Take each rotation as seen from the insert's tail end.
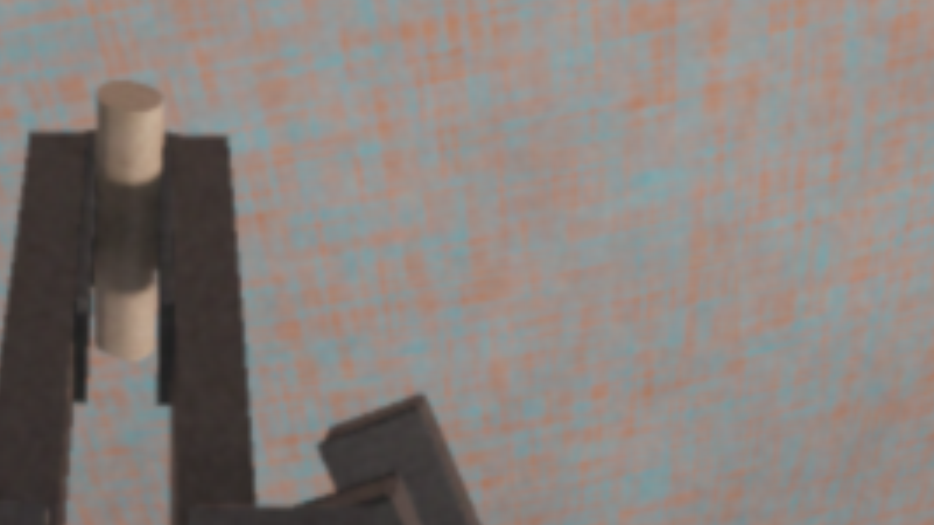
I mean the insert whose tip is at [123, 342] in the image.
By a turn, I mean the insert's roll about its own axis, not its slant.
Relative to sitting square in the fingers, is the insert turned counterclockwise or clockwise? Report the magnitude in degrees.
clockwise, 28 degrees
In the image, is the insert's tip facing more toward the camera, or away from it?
away
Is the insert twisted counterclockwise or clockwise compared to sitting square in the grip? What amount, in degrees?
clockwise, 28 degrees
